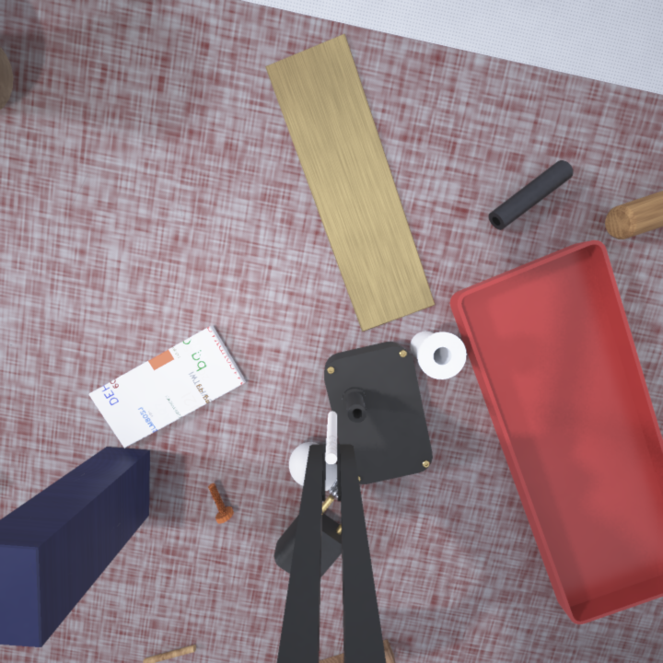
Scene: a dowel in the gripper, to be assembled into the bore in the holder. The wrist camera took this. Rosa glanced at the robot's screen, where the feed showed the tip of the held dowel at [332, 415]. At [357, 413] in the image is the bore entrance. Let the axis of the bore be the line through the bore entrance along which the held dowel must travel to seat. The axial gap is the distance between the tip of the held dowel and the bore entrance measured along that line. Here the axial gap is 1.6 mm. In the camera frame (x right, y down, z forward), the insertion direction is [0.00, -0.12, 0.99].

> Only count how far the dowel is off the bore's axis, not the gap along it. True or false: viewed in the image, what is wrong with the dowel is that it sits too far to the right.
False

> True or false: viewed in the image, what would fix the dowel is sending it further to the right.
True
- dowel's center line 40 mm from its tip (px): [331, 454]
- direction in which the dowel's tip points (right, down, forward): [0.02, -0.14, 0.99]
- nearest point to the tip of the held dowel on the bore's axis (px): [357, 414]
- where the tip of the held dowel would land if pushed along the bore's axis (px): [332, 414]
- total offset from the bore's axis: 13 mm
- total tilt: 1°
